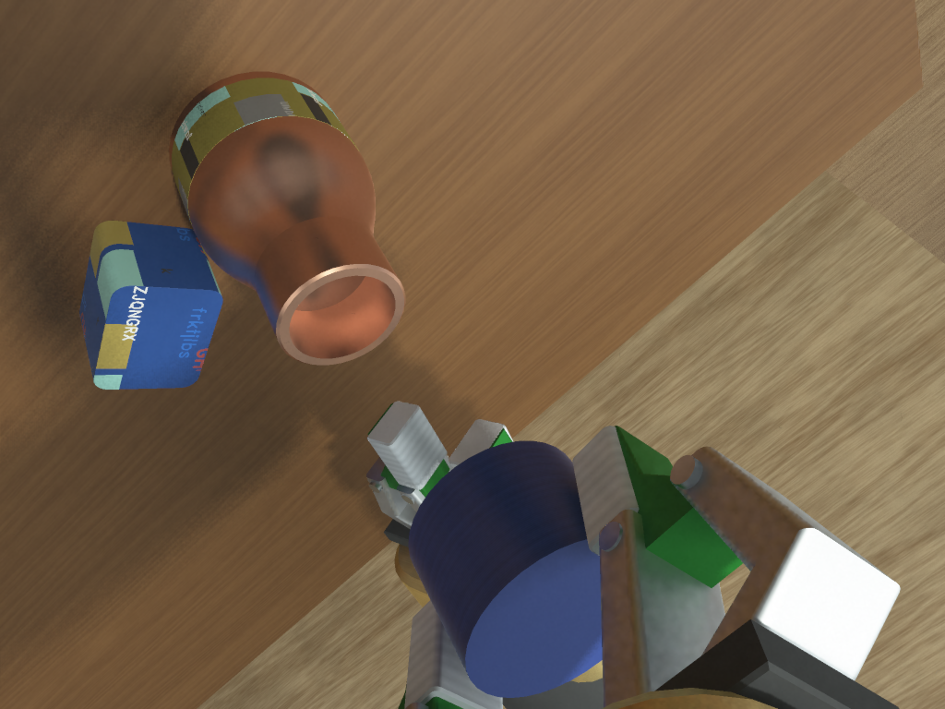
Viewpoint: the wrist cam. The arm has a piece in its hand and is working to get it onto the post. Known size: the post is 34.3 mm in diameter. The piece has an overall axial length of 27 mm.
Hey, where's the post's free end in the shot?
[343, 319]
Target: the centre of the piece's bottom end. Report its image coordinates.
[496, 517]
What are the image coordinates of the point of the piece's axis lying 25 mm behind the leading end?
[558, 610]
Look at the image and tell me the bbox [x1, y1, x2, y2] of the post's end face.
[279, 267, 404, 364]
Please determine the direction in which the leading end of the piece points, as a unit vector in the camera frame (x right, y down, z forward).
[-0.41, -0.49, 0.77]
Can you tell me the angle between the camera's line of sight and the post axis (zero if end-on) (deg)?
48.2°
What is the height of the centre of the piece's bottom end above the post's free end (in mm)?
67.0 mm
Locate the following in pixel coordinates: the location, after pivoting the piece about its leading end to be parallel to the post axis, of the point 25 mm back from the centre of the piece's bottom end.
[559, 629]
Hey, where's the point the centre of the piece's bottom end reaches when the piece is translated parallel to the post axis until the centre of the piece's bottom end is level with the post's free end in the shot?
[374, 300]
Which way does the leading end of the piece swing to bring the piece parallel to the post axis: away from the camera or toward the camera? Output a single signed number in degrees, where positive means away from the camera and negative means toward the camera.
-16.4
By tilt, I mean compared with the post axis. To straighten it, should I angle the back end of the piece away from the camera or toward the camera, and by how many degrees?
Away from the camera, 16.4 degrees
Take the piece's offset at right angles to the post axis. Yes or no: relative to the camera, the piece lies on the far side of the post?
No
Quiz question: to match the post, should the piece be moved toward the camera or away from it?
Away from it
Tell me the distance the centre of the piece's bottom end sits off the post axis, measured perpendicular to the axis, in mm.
9.1 mm
